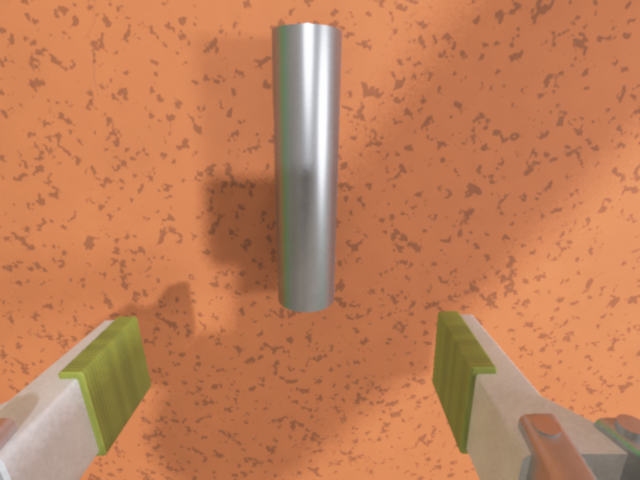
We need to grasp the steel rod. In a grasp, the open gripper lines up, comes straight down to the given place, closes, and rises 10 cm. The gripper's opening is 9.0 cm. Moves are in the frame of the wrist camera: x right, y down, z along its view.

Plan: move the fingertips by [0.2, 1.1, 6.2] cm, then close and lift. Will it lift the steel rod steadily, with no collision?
No.
